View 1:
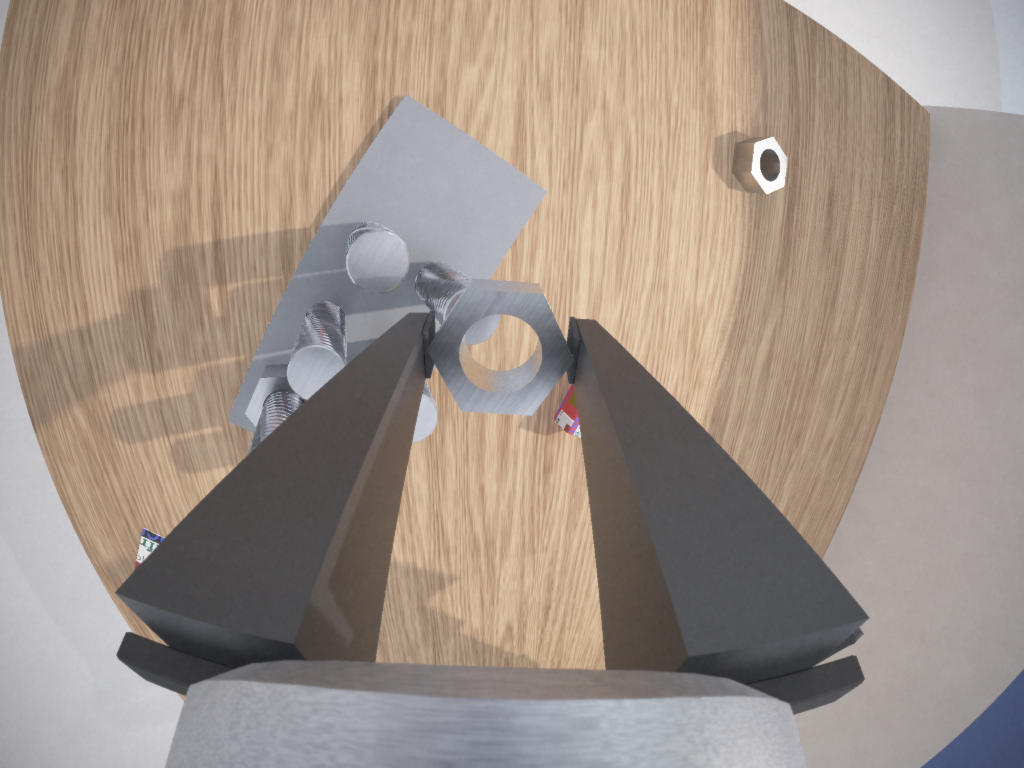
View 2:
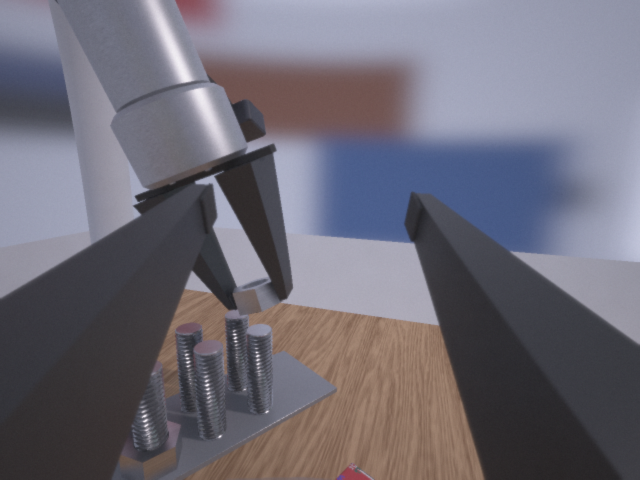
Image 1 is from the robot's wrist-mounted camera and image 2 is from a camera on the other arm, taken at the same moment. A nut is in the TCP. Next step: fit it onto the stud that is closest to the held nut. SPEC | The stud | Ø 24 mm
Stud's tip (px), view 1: x=473, y=316
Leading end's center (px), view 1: x=501, y=336
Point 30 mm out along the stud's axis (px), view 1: x=496, y=338
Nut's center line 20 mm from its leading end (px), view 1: x=500, y=354
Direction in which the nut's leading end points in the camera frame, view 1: [-0.01, -0.37, 0.93]
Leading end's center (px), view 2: x=261, y=305
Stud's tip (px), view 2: x=259, y=329
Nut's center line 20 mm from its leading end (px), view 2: x=255, y=284
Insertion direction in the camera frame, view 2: [-0.02, 0.98, 0.21]
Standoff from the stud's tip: 24 mm
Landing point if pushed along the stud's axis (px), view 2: x=262, y=330
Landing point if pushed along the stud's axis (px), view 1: x=482, y=319

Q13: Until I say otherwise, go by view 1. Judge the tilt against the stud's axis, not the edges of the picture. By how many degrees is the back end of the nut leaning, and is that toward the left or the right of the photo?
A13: 19°, toward the left.

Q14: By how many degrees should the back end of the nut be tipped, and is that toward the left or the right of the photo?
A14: 19°, toward the right.

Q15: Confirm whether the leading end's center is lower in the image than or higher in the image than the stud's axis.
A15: Lower

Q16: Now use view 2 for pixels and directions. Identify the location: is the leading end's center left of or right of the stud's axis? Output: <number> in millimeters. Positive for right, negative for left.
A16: 3
